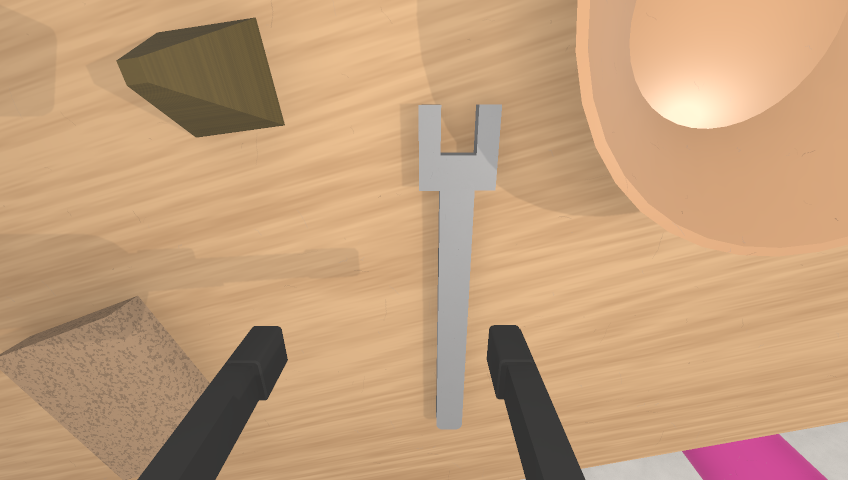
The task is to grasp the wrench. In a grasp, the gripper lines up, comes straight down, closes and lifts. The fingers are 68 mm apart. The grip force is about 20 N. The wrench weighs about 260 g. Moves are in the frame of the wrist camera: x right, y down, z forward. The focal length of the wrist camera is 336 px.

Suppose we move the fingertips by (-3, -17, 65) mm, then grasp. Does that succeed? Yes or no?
No

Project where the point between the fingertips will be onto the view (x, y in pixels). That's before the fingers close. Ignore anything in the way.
(394, 274)

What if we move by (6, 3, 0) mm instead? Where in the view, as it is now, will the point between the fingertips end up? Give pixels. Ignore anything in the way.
(405, 351)

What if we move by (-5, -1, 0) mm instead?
(370, 340)
